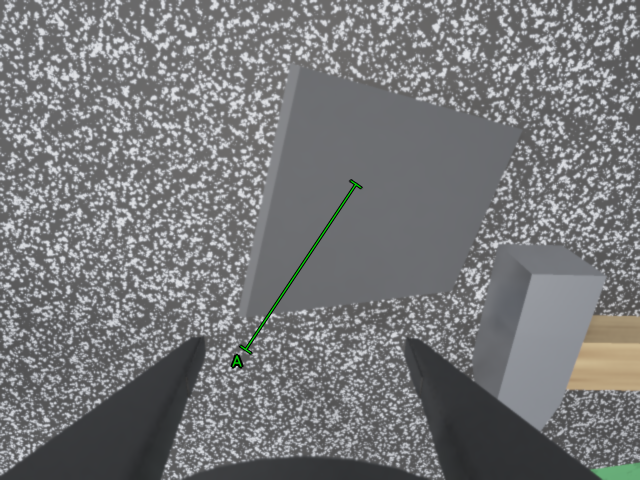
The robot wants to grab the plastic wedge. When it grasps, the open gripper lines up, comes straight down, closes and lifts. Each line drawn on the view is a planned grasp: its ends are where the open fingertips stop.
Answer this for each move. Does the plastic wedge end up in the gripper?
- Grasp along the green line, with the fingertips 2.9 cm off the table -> No
